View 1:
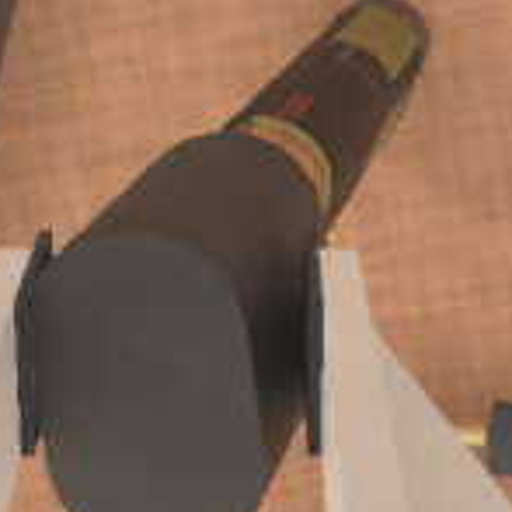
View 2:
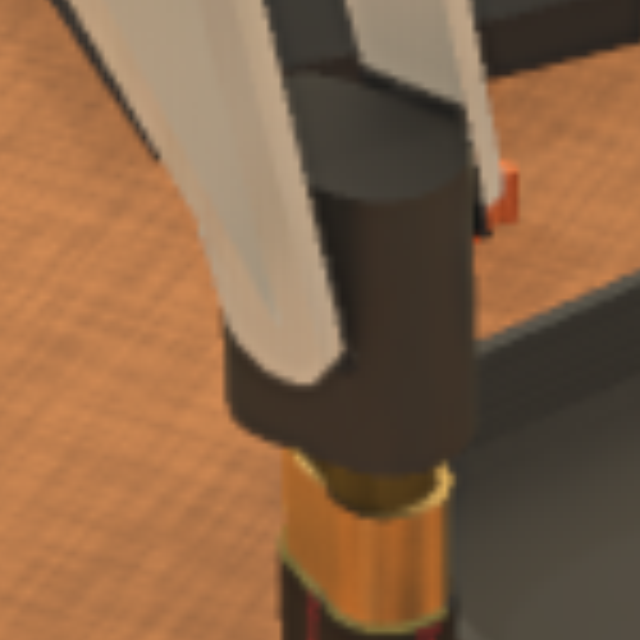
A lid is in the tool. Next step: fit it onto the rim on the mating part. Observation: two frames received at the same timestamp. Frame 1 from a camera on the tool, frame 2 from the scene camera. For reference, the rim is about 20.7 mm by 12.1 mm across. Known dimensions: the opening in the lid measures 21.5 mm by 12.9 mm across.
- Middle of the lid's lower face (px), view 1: (237, 271)
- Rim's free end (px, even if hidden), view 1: (218, 259)
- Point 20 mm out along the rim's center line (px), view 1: (167, 322)
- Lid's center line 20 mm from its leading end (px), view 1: (183, 346)
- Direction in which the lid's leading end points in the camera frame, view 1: [0.20, -0.30, 0.93]
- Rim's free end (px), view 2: (365, 457)
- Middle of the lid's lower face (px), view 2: (351, 412)
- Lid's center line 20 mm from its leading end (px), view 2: (345, 243)
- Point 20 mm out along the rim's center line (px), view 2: (362, 293)
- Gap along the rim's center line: 8.3 mm
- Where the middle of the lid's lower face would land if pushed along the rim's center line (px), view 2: (352, 479)
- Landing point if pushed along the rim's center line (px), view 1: (255, 247)
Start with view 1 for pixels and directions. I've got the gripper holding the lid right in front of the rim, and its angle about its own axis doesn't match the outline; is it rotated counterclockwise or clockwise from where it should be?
It's rotated 30° counterclockwise from where it should be.
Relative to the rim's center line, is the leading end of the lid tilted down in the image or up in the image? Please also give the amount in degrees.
2° up
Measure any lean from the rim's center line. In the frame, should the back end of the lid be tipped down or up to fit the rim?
up
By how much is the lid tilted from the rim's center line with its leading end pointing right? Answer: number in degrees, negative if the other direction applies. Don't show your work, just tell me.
1
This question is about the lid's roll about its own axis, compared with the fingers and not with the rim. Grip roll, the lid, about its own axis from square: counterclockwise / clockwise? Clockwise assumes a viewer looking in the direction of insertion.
Counterclockwise
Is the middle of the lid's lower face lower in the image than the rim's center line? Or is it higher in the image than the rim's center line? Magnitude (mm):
1.3 mm higher
